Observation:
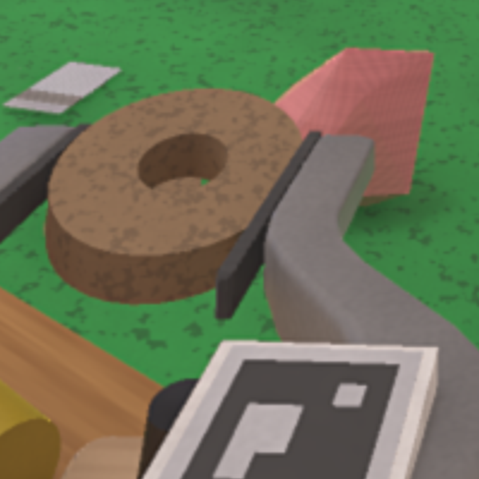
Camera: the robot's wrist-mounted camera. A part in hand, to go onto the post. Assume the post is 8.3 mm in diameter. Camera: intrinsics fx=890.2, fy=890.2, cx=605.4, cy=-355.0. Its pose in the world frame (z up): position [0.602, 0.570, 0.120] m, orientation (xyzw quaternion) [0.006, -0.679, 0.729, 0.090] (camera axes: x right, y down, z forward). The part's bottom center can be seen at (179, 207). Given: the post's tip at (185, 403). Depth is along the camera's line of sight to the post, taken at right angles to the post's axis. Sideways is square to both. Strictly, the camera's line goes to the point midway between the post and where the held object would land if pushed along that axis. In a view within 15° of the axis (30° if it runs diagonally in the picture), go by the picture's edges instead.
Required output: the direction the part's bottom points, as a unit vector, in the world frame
[0.00, -0.20, -0.98]
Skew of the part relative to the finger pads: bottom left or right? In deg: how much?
7 degrees left
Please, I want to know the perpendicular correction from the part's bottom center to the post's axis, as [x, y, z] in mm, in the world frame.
[-5.8, 5.5, 0.0]
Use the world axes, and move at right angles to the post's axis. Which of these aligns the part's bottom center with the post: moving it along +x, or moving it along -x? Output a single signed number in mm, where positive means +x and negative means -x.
-5.8
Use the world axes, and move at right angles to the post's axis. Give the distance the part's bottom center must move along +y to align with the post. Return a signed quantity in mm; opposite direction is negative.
5.5
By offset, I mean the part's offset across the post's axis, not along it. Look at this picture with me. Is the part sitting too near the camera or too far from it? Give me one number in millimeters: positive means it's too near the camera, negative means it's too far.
-6.6 mm
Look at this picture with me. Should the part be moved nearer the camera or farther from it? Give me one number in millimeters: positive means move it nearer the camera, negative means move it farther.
+6.6 mm
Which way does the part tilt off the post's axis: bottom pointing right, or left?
right
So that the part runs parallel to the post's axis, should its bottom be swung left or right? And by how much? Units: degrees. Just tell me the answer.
3 degrees left
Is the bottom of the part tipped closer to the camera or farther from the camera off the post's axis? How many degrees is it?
11 degrees farther
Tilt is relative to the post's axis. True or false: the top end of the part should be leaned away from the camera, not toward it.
True
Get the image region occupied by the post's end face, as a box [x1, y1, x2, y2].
[147, 378, 222, 431]
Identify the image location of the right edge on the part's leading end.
(298, 196)
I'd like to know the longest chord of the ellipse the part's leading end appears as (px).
261
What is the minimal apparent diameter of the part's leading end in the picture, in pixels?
165
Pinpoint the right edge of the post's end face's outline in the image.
(222, 399)
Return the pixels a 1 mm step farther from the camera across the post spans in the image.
6.4
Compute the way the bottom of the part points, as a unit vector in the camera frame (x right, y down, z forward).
[-0.15, 0.98, 0.13]
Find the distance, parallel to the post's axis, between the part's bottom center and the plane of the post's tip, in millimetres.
19.5 mm
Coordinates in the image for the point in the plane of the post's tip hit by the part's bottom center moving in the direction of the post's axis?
(153, 368)
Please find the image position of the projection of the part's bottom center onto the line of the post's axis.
(212, 235)
